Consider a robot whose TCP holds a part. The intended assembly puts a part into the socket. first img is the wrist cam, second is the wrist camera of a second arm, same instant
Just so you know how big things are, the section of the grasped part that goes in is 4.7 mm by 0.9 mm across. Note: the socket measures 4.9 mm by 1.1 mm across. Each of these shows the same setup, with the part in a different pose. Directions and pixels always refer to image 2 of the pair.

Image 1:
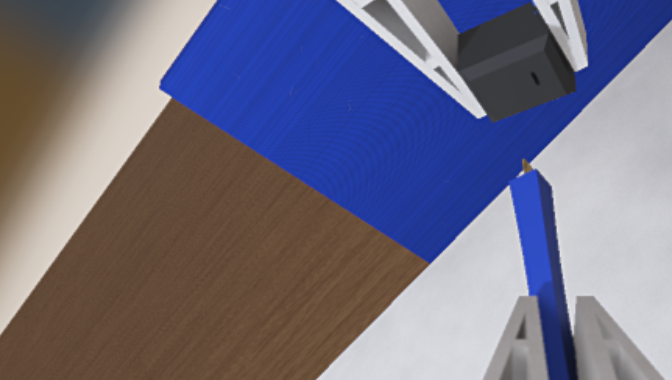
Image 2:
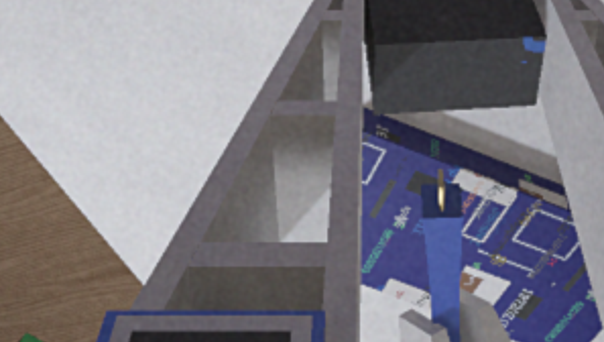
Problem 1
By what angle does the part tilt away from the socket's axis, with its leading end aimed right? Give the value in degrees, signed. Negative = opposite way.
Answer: -5

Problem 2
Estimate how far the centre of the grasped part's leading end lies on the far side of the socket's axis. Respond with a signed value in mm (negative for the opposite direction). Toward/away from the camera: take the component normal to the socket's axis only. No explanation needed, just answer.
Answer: +0.1

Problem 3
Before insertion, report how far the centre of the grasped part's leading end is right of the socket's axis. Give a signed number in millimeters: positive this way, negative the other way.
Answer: -4.1

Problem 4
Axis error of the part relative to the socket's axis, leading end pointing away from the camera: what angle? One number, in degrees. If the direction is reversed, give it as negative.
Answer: -1

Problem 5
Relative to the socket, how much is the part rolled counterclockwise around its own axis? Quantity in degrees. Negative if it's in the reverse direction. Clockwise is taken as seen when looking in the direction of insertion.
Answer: +5
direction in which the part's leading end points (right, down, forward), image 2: [-0.07, -0.80, -0.59]

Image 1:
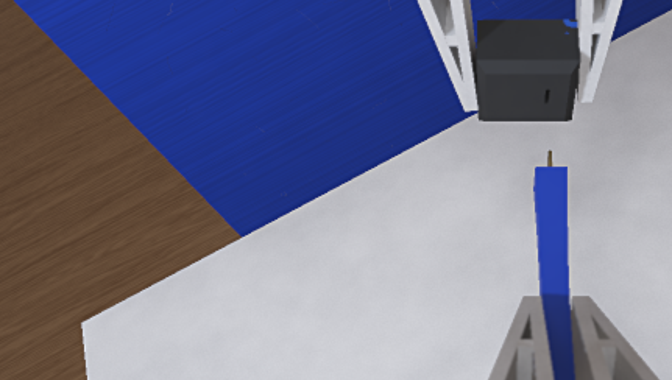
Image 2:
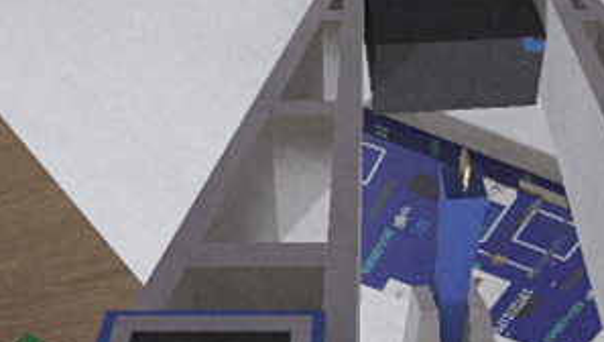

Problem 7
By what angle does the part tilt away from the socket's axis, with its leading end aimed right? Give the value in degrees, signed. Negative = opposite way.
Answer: 0

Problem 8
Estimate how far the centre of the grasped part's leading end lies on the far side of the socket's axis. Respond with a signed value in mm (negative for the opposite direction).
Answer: 0.0

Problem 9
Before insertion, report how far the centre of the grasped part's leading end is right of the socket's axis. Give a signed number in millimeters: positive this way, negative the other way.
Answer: 0.0

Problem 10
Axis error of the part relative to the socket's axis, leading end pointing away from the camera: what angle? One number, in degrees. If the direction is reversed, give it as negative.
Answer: 0

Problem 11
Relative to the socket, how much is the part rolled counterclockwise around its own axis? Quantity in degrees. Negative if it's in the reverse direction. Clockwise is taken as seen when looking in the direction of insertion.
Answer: 0
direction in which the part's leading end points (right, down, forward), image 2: [0.01, -0.80, -0.59]

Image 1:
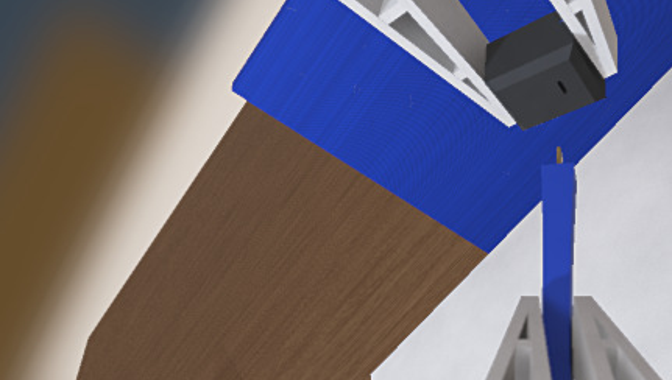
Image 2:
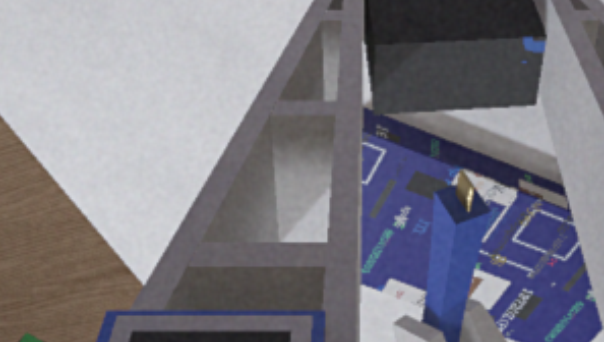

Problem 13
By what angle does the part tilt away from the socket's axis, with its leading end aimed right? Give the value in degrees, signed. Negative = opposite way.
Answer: +2

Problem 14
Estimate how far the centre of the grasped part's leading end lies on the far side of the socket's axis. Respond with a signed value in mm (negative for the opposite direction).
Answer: -2.0

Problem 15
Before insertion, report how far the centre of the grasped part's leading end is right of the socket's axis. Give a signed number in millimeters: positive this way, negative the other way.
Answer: +0.6

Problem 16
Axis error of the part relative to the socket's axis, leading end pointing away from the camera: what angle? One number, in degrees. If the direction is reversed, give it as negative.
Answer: -1

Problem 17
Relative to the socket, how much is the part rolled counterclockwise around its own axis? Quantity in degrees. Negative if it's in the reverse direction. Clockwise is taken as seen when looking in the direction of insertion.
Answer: -20
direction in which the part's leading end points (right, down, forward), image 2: [0.05, -0.79, -0.61]

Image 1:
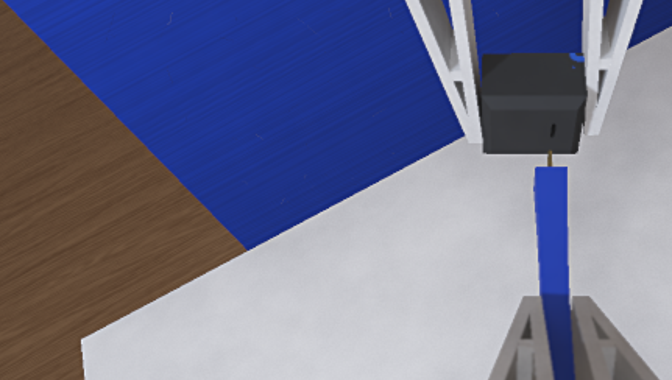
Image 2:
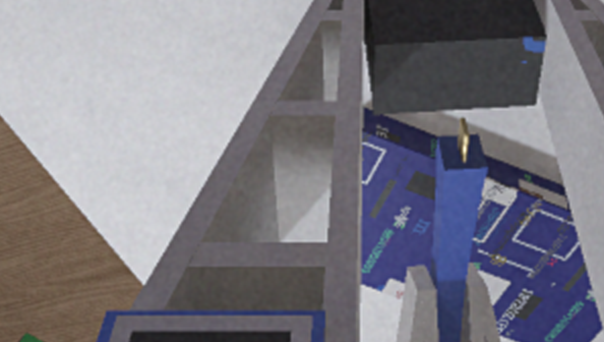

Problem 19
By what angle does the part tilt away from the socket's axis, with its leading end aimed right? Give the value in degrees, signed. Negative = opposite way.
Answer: 0

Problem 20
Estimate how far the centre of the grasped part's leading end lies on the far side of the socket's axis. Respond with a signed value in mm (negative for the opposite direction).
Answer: -1.9

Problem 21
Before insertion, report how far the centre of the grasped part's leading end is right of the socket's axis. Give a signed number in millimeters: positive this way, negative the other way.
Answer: -0.9

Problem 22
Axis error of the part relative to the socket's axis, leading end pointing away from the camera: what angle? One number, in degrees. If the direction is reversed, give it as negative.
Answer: 0

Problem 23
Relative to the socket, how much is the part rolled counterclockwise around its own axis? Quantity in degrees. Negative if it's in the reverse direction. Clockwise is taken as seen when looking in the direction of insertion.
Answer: 0
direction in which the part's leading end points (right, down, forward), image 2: [0.01, -0.80, -0.59]
